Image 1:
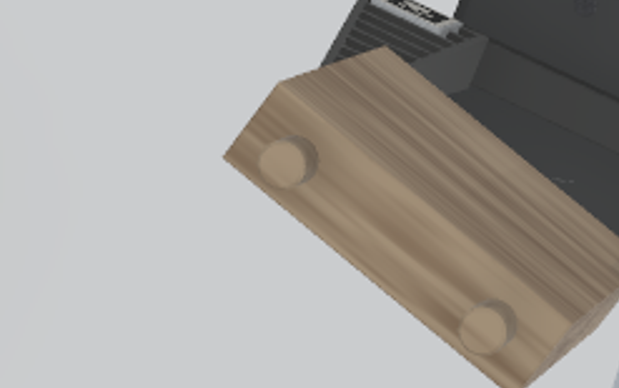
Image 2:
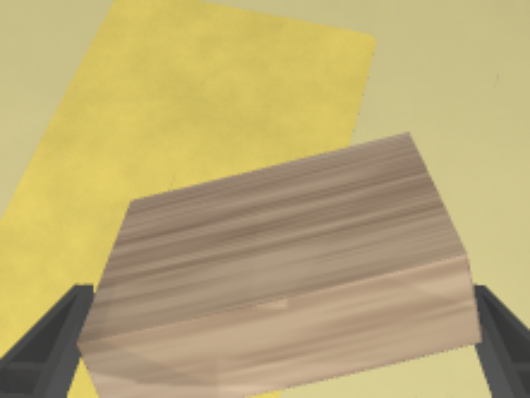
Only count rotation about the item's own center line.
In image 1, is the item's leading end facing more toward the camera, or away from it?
toward
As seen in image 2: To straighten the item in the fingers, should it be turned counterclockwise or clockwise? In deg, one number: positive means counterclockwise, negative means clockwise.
-15
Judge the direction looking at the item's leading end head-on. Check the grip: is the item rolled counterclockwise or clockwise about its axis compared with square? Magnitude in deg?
15° clockwise
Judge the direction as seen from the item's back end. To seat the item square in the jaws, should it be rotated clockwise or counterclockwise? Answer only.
clockwise
